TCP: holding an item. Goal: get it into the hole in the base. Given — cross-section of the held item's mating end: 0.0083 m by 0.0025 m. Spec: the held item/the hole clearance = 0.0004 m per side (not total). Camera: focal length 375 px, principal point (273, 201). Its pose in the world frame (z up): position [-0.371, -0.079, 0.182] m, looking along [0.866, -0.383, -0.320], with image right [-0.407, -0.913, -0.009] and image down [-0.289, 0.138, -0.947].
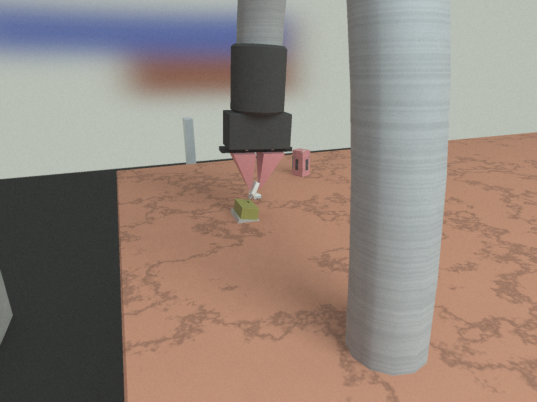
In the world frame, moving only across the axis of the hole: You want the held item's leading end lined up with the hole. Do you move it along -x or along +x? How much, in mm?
Hard to tell from this view: probably between 1.0 mm -x and 12.0 mm +x. I'd look again from closer, or from another side.
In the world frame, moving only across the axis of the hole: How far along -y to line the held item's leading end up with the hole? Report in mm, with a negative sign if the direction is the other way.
0.5
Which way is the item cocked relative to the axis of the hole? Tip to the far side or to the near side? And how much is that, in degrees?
Hard to tell from this view: somewhere between 32 degrees to the near side and 8 degrees to the far side. A closer look or another angle would help.
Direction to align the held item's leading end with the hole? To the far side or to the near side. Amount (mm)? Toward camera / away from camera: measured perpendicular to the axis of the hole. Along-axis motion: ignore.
Can't tell exactly from this view: probably between 6.0 mm to the near side and 15.0 mm to the far side. I'd look again from closer, or from another side.
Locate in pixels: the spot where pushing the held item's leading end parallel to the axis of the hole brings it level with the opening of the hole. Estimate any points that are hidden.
(248, 203)
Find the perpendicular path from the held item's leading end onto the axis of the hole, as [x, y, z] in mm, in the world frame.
[4.3, -0.5, 0.0]
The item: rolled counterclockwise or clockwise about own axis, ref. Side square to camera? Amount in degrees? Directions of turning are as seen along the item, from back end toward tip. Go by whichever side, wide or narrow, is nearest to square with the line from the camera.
Can't tell exactly from this view: probably between 0 degrees and 76 degrees counterclockwise. I'd look again from closer, or from another side.
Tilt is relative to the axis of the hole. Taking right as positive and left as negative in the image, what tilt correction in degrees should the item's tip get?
16°
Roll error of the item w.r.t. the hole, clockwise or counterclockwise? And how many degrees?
Unclear from this view: probably between 28 degrees clockwise and 48 degrees counterclockwise. I'd look again from closer, or from another side.
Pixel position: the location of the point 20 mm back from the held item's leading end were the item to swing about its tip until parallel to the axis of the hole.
(251, 184)
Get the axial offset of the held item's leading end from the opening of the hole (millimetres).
6.5 mm
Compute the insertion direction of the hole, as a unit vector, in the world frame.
[0.02, 0.18, -0.98]
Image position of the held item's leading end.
(249, 198)
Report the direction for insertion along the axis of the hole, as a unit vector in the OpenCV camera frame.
[-0.16, 0.95, 0.26]
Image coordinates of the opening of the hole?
(248, 202)
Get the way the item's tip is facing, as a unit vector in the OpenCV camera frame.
[-0.41, 0.91, 0.07]
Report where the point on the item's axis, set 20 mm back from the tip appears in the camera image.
(255, 185)
